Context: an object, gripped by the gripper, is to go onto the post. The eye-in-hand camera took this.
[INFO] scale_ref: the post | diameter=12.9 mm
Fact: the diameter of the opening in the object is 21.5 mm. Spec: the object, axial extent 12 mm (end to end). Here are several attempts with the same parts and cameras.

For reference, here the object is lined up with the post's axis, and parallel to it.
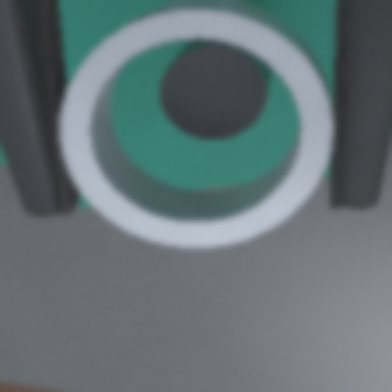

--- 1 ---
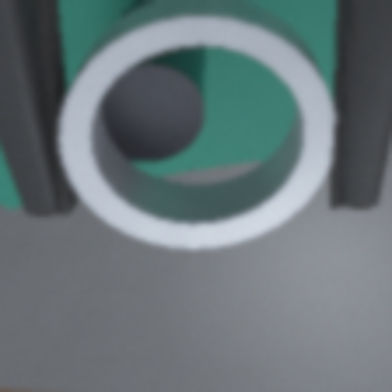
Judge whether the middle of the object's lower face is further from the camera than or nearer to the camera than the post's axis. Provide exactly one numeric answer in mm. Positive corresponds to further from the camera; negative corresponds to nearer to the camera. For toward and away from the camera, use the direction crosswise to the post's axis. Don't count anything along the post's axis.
-2.1
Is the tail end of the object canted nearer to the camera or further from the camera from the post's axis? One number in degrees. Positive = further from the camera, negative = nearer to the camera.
0
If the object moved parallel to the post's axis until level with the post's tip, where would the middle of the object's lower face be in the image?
(198,101)
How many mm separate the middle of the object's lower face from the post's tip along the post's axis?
0.7 mm
